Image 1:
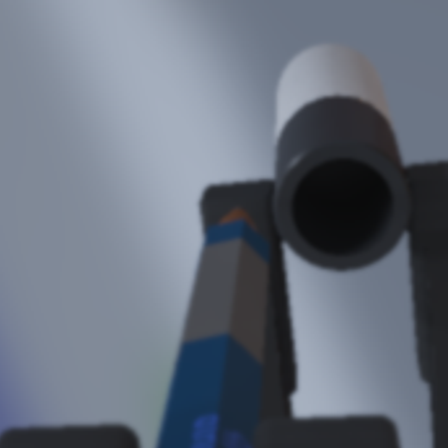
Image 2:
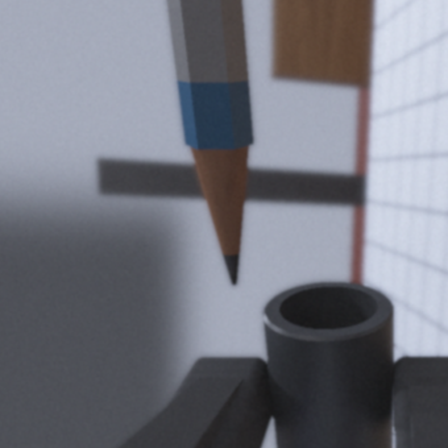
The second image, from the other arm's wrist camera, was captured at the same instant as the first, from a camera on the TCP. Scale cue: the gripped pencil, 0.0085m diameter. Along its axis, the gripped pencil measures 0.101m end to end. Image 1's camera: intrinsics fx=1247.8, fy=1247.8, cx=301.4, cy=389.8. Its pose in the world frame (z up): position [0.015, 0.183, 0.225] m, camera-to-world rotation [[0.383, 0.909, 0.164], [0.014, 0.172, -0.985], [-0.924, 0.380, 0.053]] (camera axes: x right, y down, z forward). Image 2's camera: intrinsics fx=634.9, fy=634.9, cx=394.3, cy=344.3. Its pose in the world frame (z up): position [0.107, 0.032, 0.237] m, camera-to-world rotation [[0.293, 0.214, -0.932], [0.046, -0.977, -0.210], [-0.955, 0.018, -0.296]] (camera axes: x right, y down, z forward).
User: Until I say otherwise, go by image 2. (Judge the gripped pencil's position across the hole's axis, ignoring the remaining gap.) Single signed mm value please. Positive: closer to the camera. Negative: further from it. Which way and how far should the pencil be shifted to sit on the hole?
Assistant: 4.5
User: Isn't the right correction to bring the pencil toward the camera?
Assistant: Yes
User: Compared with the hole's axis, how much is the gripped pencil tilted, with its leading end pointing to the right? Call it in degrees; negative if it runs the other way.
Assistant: -1
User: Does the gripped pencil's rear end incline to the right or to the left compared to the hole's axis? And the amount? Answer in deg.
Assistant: 1 degree right
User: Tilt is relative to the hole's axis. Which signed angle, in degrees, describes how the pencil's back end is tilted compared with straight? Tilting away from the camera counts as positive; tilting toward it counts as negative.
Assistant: +3°
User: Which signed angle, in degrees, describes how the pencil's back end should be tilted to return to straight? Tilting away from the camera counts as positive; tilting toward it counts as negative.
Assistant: -3°
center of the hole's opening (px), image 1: (342, 208)
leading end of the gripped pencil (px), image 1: (240, 208)
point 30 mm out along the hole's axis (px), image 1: (352, 299)
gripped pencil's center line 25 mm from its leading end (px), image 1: (231, 270)
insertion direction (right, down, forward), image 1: [-0.01, -0.46, 0.89]
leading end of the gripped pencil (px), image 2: (234, 284)
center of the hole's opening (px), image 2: (328, 306)
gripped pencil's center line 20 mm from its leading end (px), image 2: (218, 133)
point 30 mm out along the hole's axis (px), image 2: (318, 69)
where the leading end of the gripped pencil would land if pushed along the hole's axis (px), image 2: (236, 299)
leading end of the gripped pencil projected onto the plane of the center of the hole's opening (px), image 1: (240, 203)
